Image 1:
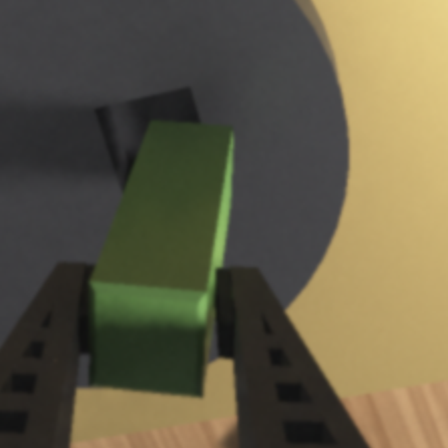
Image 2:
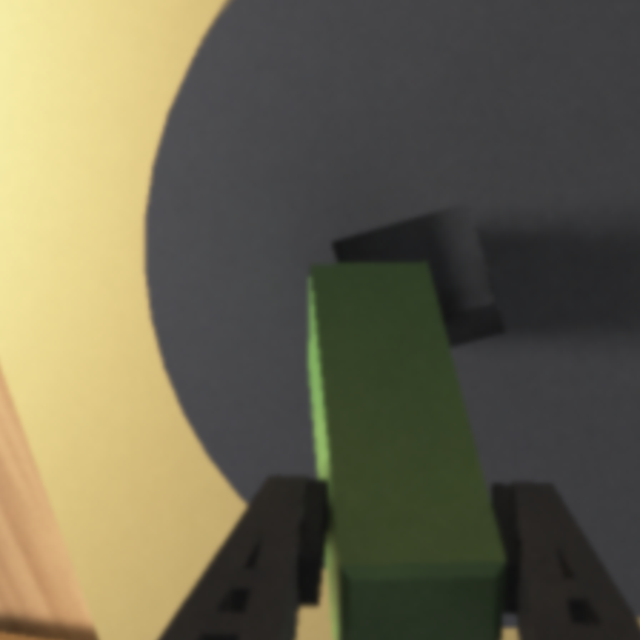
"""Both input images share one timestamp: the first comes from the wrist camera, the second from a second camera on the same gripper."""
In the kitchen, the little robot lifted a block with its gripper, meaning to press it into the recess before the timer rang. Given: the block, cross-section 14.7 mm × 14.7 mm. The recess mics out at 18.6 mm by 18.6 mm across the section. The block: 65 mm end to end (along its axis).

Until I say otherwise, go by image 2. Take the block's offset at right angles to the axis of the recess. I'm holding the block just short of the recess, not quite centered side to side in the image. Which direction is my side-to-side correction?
Rightward.
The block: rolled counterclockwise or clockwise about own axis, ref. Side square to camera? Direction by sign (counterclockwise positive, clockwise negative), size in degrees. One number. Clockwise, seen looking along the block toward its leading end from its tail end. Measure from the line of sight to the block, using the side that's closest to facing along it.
-9
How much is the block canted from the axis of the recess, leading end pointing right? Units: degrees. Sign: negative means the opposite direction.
-2
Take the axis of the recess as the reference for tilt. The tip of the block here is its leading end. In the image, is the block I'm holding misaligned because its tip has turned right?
No
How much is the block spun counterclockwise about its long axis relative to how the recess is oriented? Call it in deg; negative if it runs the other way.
-17
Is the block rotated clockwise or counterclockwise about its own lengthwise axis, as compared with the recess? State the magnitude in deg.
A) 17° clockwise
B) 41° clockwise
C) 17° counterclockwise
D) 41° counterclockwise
A
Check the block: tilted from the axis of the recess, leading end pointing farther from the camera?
No
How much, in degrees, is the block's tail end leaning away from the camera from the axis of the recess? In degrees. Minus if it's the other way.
8
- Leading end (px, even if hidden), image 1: [191, 160]
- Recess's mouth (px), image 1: [155, 141]
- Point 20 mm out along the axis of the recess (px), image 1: [147, 194]
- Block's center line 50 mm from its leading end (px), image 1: [159, 288]
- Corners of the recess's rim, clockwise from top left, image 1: [93, 108], [190, 86], [216, 173], [122, 193]
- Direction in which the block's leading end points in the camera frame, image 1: [0.16, -0.22, 0.96]
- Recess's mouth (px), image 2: [418, 287]
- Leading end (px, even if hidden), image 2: [367, 312]
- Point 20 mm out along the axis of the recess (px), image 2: [428, 339]
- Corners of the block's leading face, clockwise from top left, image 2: [316, 267], [418, 265], [416, 357], [316, 359]
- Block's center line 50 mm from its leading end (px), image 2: [405, 541]
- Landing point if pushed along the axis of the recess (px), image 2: [365, 292]
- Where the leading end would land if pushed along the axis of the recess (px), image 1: [192, 139]
